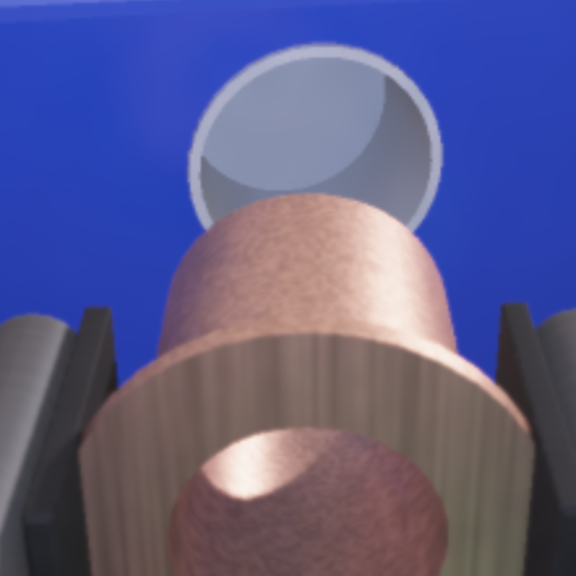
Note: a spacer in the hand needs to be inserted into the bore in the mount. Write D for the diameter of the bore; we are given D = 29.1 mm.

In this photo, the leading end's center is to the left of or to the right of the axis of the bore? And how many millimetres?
7 mm left

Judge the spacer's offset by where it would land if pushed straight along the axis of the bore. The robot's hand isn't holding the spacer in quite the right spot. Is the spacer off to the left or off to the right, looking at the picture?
It's off to the left.

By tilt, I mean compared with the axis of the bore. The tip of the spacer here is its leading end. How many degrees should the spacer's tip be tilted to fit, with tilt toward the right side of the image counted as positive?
-10°

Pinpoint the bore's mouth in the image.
(317, 169)

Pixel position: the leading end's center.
(307, 318)

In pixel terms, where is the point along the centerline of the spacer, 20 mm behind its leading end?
(308, 447)

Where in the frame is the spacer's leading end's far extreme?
(350, 426)

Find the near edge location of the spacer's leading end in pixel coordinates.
(259, 200)

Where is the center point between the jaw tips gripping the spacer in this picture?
(307, 399)

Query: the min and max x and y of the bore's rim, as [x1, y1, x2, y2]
[200, 57, 431, 273]

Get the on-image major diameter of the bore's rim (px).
235

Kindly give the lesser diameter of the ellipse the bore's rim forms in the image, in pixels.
211

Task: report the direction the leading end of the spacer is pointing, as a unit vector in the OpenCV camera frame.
[-0.03, -0.43, 0.90]

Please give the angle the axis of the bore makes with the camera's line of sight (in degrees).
26

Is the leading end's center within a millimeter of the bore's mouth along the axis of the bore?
no

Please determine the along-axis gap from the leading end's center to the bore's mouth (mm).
32

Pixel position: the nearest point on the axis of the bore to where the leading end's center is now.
(375, 297)

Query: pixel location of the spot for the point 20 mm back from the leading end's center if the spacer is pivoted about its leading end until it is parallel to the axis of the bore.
(347, 439)

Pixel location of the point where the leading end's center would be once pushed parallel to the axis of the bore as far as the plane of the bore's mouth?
(262, 185)

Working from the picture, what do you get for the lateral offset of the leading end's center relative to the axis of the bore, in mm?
7
